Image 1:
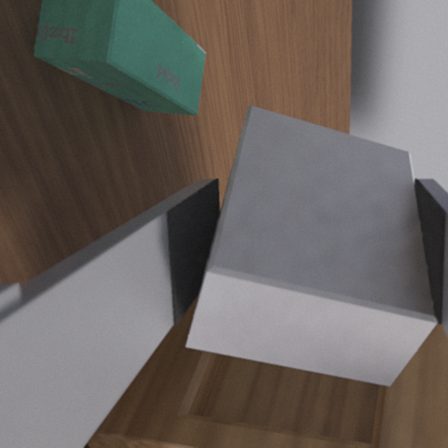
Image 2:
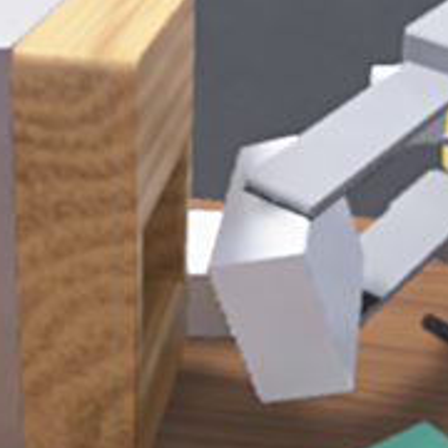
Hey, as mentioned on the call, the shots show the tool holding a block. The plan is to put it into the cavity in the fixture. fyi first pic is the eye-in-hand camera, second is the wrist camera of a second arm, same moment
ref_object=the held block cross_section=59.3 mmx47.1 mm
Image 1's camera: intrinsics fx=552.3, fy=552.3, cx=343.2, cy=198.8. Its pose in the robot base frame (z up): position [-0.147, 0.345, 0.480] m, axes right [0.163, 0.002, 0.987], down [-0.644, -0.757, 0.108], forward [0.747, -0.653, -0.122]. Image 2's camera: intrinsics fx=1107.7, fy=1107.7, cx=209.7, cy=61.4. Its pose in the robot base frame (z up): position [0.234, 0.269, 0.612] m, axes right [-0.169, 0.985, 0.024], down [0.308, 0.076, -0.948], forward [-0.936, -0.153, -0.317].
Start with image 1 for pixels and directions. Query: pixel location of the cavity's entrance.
(303, 327)
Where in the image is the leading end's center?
(298, 270)
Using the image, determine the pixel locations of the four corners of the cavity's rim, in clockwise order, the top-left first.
(253, 245), (394, 262), (371, 440), (186, 410)
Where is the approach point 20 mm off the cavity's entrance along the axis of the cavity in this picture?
(299, 282)
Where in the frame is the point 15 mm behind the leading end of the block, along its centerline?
(315, 232)
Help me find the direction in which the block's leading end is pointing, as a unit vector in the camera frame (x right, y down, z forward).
[-0.33, 0.72, 0.61]
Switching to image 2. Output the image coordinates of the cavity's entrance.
(166, 260)
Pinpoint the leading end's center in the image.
(248, 269)
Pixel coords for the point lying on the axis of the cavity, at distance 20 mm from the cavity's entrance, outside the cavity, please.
(232, 267)
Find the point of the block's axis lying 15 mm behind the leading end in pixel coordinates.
(297, 260)
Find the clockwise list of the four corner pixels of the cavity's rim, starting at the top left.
(186, 146), (184, 281), (142, 389), (143, 233)
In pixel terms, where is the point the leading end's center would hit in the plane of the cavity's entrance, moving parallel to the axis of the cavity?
(166, 260)
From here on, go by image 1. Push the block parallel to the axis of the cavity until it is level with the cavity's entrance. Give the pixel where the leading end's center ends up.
(303, 327)
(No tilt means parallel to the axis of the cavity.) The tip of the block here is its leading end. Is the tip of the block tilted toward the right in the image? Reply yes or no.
no
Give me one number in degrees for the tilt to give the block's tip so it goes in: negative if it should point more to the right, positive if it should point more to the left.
-19°
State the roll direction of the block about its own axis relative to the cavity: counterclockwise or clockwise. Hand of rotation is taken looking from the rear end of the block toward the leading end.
counterclockwise
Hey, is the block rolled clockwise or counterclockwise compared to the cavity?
counterclockwise
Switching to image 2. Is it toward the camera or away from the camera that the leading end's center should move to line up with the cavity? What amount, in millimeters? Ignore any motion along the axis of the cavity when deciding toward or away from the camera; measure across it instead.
0.1 mm away
